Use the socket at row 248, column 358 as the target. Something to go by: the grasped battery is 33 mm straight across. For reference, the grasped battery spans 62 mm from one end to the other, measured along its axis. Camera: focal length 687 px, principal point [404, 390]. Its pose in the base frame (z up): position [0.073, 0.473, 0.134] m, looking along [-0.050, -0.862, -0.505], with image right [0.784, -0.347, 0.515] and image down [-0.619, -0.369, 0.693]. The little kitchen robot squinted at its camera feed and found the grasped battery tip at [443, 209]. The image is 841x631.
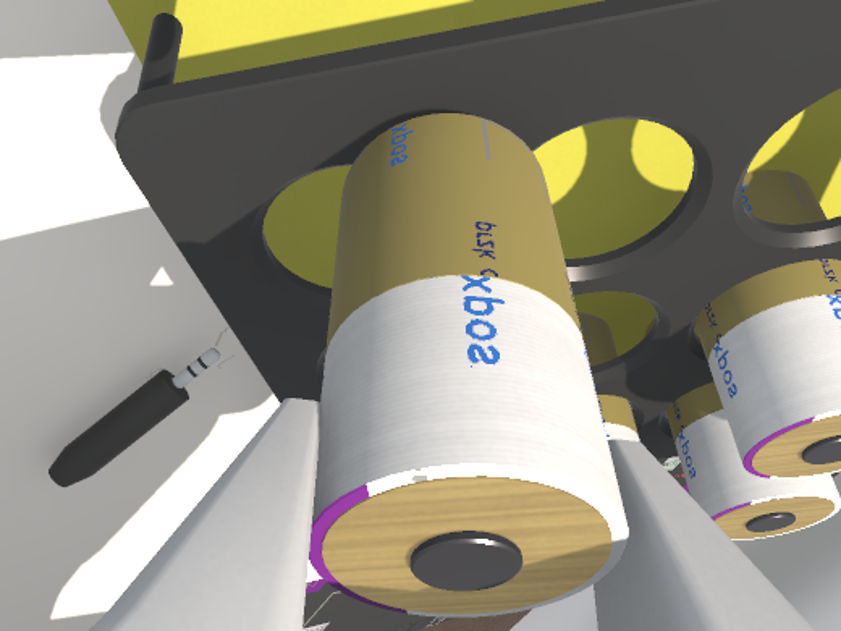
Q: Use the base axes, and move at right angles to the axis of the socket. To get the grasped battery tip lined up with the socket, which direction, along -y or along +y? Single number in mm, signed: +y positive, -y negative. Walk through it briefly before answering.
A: Move right ≈ -15.1 mm, along [0.83, -0.31, 0.47]
Move to the far side ≈ 13.7 mm, along [-0.32, -0.94, -0.06]
y: -15.1 × -0.31 + 13.7 × -0.94 = -8.2 mm
Answer: -8.2

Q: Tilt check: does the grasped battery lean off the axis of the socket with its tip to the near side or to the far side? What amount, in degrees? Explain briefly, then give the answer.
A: If it were straight, the grasped battery would be seen about 45° from end-on
It's seen about 35° from end-on
Its rear end leans 45 - 35 = 10° to the near side, so its tip points to the far side
Answer: Far side, 10°

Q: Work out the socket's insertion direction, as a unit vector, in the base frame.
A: [0.46, -0.11, -0.88]

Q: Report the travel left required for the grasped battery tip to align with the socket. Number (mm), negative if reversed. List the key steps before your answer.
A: Tip at [443, 209], socket at [358, 248]
Gap along the axis ≈ 5.8 mm
Pushed straight in, it lands at [440, 184]
Its miss has a component of 86.4 px right
Scale that way ≈ 5.74 px/mm
Offset = 86.4 / 5.74 = 15.1 mm
Answer: 15.1

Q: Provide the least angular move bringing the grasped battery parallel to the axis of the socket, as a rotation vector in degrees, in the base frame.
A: [9, 0, 5]

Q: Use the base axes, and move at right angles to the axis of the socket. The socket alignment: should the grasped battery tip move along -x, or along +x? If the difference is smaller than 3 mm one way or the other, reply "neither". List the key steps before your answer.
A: Move right ≈ -15.1 mm, along [0.83, -0.31, 0.47]
Move to the far side ≈ 13.7 mm, along [-0.32, -0.94, -0.06]
x: -15.1 × 0.83 + 13.7 × -0.32 = -16.9 mm
Answer: -x

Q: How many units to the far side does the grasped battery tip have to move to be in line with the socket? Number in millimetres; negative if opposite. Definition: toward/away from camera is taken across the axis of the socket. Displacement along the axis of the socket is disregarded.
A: 13.7

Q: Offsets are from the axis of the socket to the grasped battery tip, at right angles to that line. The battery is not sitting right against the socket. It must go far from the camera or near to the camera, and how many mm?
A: Far from the camera, by 13.7 mm.

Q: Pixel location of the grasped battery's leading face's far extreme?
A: [443, 287]

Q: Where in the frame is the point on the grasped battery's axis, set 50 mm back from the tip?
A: [460, 468]

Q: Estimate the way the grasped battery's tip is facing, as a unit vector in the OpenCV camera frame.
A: [0.00, -0.76, 0.65]

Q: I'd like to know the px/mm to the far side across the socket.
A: 3.8
